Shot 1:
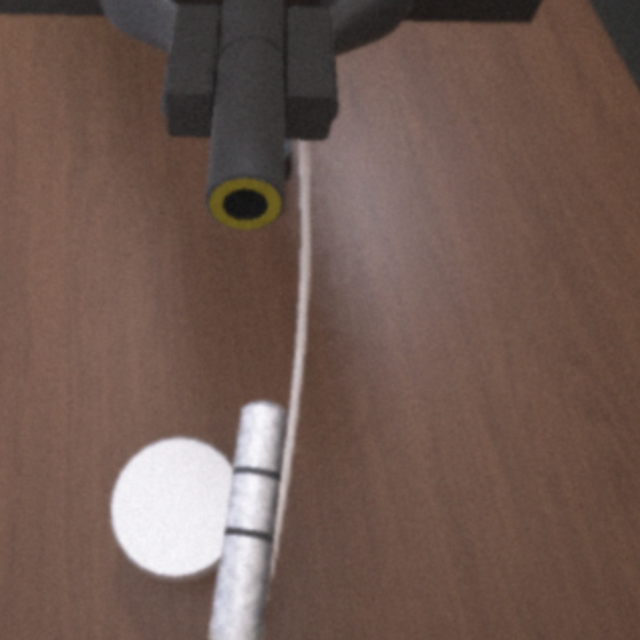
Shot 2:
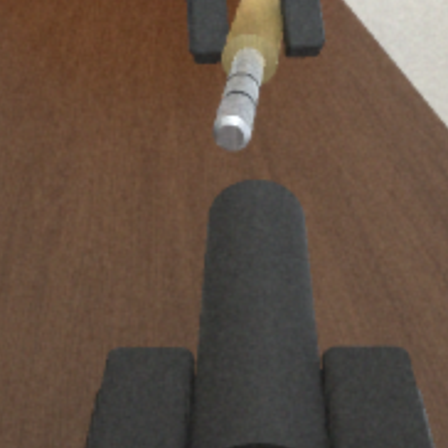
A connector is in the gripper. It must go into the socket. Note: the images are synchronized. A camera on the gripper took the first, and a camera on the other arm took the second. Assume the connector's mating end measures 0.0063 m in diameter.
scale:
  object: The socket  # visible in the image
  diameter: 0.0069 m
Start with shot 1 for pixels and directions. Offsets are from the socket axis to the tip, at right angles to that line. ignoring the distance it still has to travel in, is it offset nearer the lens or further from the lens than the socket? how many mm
further from the lens, 9 mm

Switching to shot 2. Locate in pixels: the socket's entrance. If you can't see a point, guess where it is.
[256, 218]

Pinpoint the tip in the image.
[230, 136]

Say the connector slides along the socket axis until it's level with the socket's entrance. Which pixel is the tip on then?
[224, 275]

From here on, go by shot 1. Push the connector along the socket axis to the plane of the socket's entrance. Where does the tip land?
[268, 242]

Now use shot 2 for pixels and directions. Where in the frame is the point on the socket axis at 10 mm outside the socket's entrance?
[255, 165]

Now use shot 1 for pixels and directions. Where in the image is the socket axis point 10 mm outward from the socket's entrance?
[242, 258]

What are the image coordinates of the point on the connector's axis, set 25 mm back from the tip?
[240, 605]

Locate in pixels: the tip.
[265, 407]

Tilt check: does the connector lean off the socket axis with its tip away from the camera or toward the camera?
toward

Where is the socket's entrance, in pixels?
[245, 205]

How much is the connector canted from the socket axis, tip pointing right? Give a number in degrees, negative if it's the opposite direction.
+6

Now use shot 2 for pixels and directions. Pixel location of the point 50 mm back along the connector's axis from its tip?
[258, 24]

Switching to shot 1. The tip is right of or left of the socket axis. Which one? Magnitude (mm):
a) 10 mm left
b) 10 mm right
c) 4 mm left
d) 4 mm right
d

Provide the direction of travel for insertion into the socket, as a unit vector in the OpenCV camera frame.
[0.07, -0.87, 0.49]

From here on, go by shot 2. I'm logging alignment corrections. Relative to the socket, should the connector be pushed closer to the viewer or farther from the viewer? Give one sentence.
It should be pushed closer to the viewer.

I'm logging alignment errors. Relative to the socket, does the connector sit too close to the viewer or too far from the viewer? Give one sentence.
It sits too far from the viewer.

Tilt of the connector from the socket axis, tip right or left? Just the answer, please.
left

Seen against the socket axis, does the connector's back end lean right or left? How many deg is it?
right, 6 deg
